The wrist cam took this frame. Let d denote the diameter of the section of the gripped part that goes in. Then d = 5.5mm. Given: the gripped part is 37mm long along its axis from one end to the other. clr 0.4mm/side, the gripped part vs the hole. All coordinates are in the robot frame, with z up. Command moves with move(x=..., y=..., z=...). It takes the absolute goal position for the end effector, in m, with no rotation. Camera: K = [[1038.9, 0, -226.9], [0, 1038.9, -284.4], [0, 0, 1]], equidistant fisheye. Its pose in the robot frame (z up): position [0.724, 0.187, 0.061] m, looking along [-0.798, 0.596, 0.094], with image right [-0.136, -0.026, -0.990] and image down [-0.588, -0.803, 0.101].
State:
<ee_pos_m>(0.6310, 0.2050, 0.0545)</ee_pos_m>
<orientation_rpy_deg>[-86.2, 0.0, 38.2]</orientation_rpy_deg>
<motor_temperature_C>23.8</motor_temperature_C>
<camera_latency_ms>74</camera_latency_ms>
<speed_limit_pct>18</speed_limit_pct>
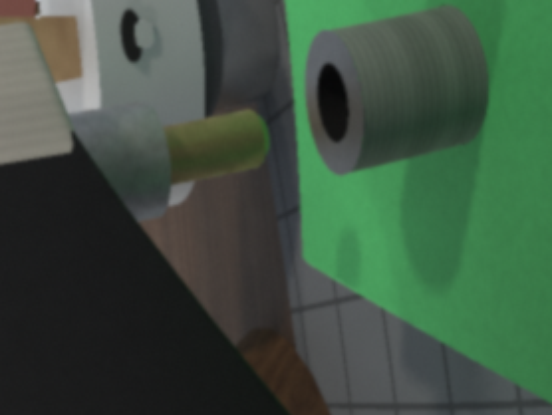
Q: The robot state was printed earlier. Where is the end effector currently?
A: (0.6310, 0.2050, 0.0545)
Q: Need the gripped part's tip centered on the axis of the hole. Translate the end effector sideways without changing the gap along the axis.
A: move(x=0.6487, y=0.2033, z=0.0545)
